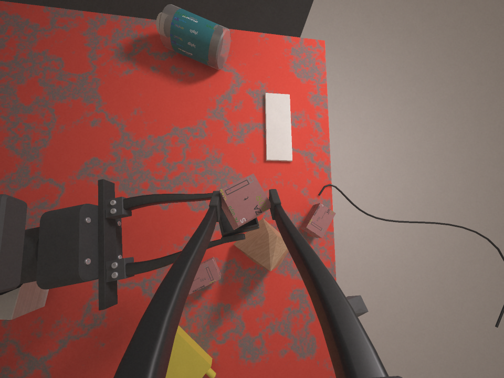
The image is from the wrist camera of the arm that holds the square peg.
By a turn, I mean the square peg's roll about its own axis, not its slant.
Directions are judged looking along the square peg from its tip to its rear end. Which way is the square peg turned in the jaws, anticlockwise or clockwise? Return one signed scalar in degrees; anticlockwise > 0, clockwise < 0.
-27

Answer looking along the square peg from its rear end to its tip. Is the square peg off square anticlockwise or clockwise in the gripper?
anticlockwise
